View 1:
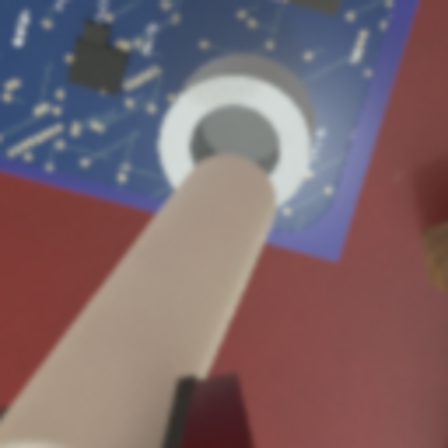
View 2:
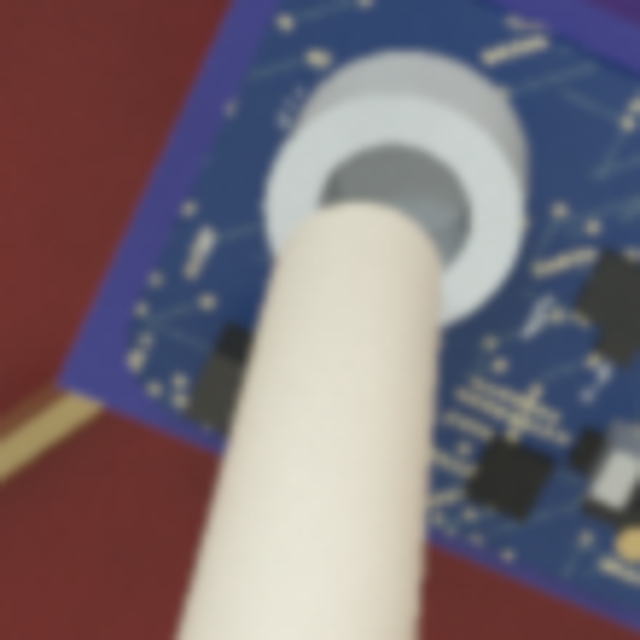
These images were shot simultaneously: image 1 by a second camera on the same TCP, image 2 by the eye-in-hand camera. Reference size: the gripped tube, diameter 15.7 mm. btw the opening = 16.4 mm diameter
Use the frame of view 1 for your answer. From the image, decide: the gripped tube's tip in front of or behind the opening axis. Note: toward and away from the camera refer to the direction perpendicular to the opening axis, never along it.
Behind
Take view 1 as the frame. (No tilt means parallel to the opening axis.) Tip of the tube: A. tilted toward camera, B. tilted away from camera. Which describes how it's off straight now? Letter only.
B
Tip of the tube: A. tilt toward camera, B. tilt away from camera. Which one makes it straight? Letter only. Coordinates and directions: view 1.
A
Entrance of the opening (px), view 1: [235, 148]
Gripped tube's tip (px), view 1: [228, 201]
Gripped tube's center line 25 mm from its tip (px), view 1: [195, 257]
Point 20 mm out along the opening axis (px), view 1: [220, 188]
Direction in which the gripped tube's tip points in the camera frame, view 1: [0.07, -0.17, 0.98]
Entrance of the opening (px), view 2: [394, 216]
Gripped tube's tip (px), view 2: [359, 278]
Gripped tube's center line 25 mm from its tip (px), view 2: [336, 418]
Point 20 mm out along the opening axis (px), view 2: [372, 292]
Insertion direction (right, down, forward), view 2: [-0.05, -0.31, 0.95]
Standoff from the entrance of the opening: 21.3 mm
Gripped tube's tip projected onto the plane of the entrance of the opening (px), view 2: [384, 198]
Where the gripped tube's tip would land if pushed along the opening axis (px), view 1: [242, 157]
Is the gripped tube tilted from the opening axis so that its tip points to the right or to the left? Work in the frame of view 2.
Left
